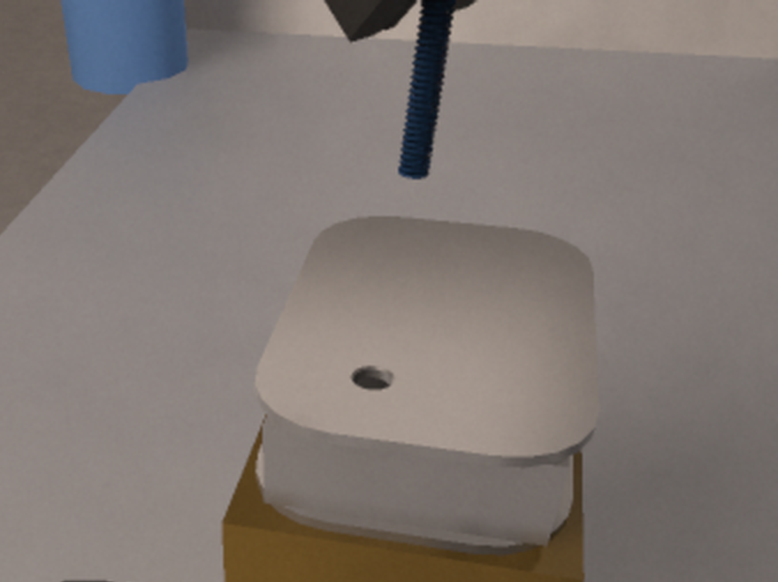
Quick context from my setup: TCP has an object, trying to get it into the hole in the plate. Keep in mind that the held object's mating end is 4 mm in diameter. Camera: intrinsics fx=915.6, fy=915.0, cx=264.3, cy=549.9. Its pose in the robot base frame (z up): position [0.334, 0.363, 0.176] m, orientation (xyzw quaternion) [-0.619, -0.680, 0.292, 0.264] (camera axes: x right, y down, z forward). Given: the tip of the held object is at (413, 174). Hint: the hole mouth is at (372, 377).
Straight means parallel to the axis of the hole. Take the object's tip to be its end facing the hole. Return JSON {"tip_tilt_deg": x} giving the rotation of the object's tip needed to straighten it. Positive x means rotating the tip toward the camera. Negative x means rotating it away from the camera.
{"tip_tilt_deg": -3}
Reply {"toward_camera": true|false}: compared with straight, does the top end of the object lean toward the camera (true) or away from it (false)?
{"toward_camera": false}
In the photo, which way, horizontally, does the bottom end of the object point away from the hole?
Left
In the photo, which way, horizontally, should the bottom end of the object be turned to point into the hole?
Right
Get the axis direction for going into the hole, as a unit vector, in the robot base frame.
[0.00, 0.00, -1.00]
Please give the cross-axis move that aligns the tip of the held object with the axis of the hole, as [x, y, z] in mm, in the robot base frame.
[5.0, -2.9, 0.0]
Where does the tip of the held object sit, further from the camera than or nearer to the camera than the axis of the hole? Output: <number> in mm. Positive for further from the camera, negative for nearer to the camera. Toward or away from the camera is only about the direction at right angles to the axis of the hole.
5.2
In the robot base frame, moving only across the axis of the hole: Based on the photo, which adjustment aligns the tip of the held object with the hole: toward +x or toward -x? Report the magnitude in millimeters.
5.0 mm +x
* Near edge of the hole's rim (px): (371, 388)
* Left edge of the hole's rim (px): (353, 376)
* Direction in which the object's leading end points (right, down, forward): [-0.04, 0.75, 0.66]
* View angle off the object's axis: 72°
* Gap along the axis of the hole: 26.7 mm
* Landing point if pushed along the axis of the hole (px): (393, 359)
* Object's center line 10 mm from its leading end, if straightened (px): (422, 88)
